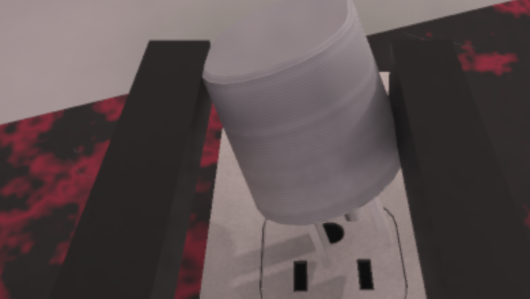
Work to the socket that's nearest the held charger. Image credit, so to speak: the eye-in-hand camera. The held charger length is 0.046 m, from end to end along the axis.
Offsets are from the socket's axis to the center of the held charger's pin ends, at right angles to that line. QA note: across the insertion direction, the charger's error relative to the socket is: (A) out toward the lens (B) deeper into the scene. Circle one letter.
B
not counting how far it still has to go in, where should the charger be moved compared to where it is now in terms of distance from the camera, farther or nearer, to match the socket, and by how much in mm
nearer, 2 mm
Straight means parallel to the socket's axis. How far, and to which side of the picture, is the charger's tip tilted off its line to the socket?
19.8° to the right
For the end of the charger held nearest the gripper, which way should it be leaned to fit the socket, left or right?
right
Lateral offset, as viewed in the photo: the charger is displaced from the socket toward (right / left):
Right
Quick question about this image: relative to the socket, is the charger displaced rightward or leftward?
It's displaced rightward.
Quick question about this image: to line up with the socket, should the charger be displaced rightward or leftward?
It should be displaced leftward.
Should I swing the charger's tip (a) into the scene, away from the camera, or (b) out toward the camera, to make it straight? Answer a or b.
a
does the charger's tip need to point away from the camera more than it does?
yes
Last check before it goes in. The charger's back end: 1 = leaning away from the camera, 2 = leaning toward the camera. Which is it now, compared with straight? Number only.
1
